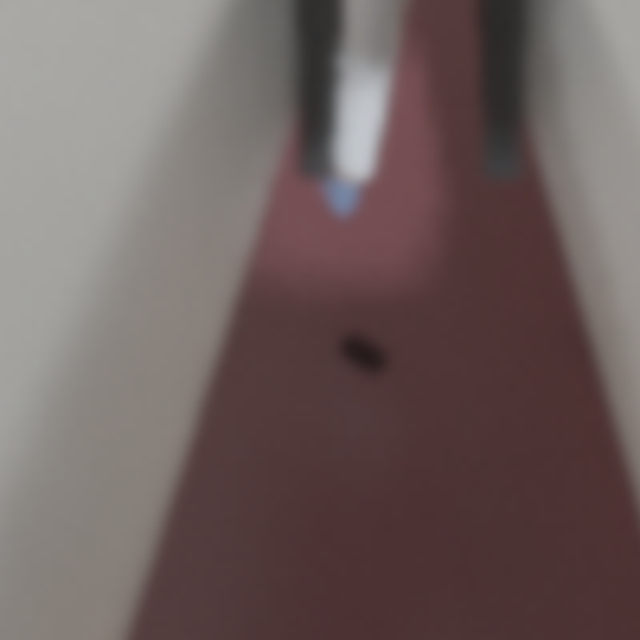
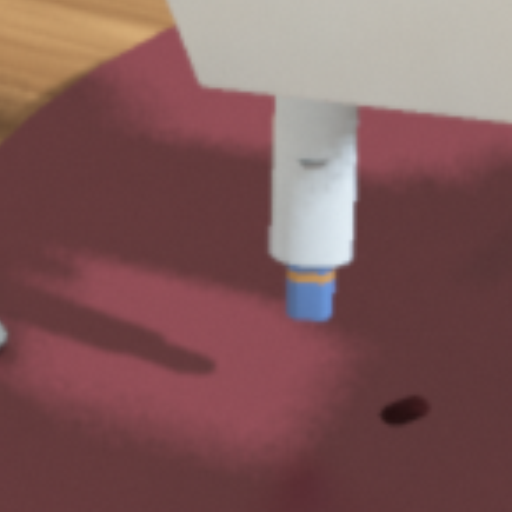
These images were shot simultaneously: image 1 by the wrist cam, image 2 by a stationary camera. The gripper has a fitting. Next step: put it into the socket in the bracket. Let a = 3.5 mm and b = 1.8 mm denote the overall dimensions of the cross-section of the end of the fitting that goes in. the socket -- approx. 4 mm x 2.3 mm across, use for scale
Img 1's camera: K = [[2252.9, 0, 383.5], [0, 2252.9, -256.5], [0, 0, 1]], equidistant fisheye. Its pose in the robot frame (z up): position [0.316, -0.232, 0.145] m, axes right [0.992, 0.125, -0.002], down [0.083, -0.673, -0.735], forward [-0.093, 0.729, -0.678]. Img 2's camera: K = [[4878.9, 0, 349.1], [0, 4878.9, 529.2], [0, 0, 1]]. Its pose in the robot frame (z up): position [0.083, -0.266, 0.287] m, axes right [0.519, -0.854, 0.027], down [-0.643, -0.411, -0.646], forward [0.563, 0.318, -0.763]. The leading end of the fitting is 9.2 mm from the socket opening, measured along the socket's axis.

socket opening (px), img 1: (363, 353)
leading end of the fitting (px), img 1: (339, 194)
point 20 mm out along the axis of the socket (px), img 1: (360, 192)
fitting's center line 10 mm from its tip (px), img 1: (355, 103)
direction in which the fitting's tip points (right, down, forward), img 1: [-0.13, 0.76, 0.64]
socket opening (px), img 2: (405, 411)
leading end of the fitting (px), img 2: (308, 312)
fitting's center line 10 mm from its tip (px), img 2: (312, 208)
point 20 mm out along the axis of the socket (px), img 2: (414, 231)
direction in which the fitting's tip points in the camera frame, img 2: [-0.04, 0.75, 0.67]
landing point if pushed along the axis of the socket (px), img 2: (306, 393)
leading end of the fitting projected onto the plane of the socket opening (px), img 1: (341, 267)
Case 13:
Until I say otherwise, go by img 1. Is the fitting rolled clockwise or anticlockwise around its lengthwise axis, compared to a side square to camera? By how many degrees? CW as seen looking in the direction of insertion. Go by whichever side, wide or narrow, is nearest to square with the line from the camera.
Can't tell exactly from this view: somewhere between 17° anticlockwise and 54° anticlockwise. A closer look or another angle would help.
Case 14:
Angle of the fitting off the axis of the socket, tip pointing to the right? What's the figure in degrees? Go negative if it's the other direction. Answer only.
-8
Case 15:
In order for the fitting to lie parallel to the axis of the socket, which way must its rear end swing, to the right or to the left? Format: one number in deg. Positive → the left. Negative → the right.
8
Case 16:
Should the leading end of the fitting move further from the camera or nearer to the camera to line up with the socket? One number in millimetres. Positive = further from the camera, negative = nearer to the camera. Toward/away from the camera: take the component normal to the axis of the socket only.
-7.7
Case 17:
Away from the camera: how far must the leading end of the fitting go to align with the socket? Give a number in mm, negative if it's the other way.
-7.7
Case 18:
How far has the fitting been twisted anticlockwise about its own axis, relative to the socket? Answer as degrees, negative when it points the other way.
-32
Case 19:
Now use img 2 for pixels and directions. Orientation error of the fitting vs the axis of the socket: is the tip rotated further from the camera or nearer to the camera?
nearer
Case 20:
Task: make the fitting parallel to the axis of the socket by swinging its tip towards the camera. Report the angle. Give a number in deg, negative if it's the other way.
-8
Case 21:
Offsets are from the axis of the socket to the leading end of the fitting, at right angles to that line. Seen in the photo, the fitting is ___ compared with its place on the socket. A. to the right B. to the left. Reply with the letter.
B
